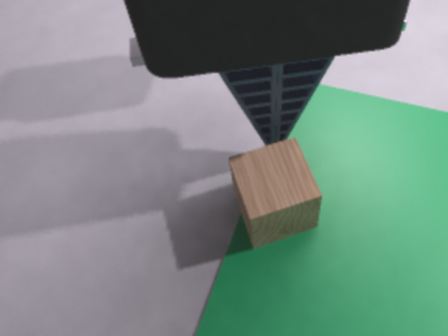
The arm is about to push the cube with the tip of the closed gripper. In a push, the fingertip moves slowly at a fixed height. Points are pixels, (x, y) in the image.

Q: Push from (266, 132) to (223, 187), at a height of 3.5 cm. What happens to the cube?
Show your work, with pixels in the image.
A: In the image, it goes mostly down.
The center of mass is at (274, 193). Projected to the push's height, it's at (274, 181).
The push's line passes left of the center of mass.
Pushing down, left of the center of mass, turns it counterclockwise.
Answer: It slides, and turns counterclockwise by about 30° (seen from above).
